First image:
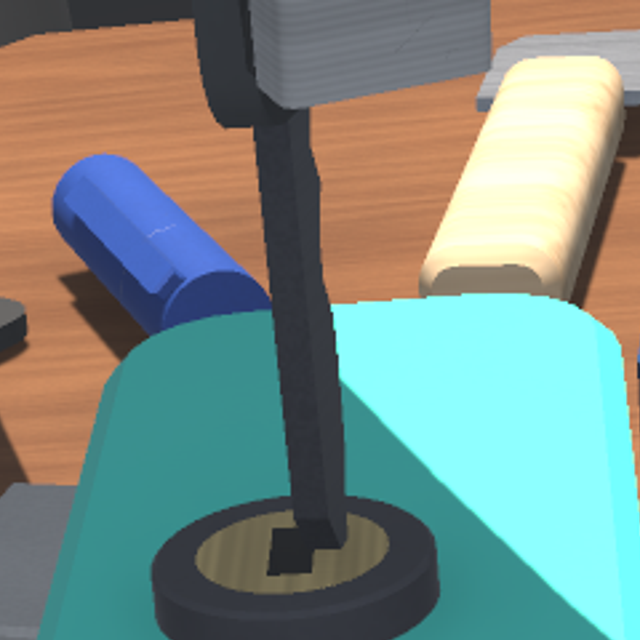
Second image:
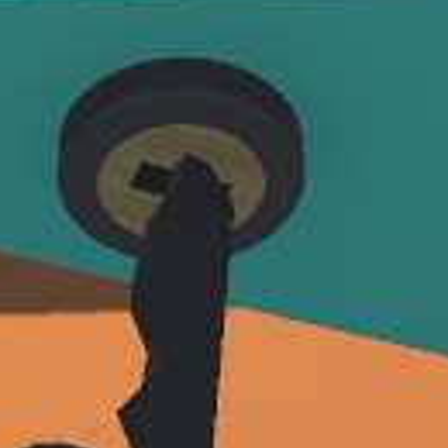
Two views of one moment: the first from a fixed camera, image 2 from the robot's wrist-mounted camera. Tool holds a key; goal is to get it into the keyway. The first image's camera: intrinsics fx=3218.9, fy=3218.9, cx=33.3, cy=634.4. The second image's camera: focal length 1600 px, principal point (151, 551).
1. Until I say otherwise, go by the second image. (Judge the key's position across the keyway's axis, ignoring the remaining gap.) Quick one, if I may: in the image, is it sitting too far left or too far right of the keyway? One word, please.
right

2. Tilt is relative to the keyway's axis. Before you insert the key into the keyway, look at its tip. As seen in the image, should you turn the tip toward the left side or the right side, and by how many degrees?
The left side, 5 degrees

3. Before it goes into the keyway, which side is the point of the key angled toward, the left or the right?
It's angled toward the right.

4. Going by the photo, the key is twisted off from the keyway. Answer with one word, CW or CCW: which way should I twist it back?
CCW

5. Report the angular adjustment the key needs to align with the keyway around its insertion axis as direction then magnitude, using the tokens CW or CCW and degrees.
CCW 11

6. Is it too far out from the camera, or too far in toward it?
Too far in toward the camera, 2.3 mm.

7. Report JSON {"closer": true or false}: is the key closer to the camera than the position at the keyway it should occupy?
{"closer": true}
